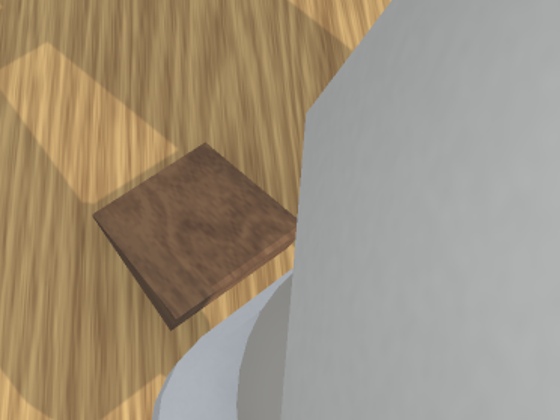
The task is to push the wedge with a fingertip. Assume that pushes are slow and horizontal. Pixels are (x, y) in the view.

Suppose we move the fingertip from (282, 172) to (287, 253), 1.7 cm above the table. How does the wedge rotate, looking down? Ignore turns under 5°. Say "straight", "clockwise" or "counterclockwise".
clockwise
